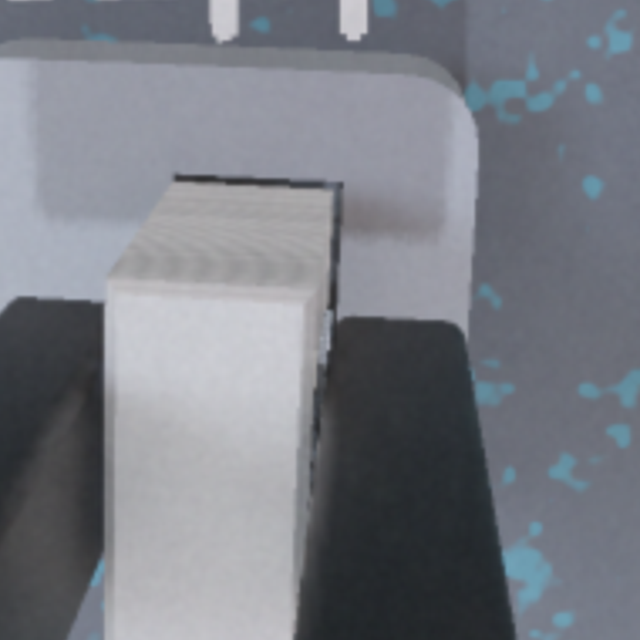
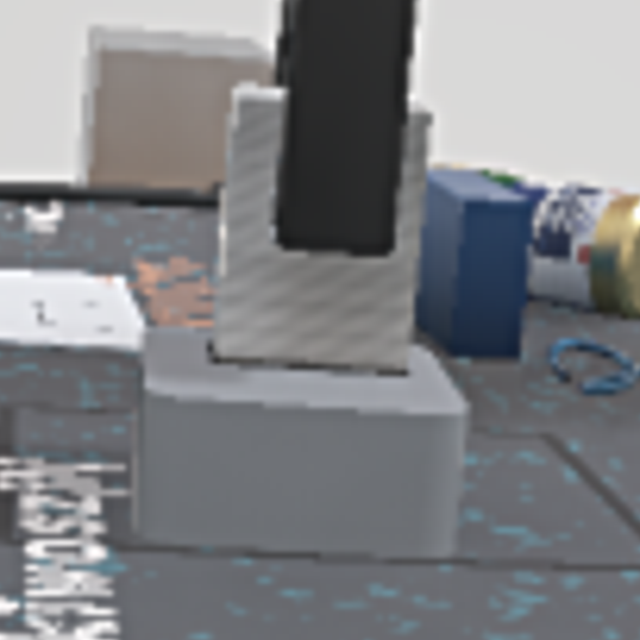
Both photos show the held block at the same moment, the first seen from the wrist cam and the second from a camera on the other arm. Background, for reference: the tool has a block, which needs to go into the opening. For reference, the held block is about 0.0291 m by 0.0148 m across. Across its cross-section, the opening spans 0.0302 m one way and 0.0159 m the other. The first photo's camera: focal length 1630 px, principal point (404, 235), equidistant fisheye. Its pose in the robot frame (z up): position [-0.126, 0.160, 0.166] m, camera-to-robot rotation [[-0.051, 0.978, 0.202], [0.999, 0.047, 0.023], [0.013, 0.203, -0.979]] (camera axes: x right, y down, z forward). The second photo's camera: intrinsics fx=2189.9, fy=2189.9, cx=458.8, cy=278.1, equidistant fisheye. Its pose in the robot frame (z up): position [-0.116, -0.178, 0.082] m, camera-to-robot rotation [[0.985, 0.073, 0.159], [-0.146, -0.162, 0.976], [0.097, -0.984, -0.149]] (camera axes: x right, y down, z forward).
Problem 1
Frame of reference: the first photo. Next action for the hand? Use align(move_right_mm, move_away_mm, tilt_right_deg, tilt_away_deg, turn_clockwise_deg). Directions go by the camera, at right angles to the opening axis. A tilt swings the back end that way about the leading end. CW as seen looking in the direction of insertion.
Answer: align(0.4, -0.2, 0, 0, 0)
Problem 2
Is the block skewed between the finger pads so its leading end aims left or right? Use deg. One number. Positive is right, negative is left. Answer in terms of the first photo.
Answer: 0
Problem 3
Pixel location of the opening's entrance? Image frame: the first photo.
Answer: (252, 334)
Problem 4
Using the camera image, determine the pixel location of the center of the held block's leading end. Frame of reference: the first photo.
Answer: (247, 335)
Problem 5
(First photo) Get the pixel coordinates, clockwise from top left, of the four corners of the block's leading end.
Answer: (184, 190), (322, 197), (309, 474), (177, 466)
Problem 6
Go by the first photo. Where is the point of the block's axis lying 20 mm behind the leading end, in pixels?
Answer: (229, 398)
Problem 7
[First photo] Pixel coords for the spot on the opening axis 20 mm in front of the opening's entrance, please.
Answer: (234, 397)
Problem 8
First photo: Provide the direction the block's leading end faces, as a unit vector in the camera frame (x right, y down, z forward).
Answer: [-0.02, -0.20, 0.98]
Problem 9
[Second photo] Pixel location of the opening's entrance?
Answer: (307, 359)
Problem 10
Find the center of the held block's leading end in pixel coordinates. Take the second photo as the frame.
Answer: (307, 359)
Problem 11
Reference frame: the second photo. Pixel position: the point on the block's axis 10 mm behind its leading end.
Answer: (313, 295)
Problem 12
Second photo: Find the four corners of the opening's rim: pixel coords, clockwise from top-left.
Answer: (207, 343), (398, 356), (410, 377), (210, 363)
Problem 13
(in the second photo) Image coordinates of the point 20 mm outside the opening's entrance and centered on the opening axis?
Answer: (318, 231)
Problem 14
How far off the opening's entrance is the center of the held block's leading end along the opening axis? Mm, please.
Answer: 0.2 mm
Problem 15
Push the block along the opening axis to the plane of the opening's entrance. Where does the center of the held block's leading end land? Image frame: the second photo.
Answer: (307, 360)
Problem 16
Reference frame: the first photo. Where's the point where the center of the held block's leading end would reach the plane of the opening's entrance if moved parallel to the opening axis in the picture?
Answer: (248, 335)
